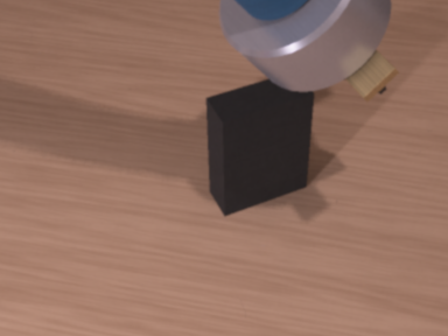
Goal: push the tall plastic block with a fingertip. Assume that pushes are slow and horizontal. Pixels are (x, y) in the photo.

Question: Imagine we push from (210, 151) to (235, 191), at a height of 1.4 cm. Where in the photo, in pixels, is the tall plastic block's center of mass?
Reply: (259, 145)

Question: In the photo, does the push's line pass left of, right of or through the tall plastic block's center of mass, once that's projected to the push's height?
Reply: Left of it

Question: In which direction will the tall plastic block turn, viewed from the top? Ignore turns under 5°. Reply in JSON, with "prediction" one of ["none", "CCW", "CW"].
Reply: {"prediction": "CCW"}
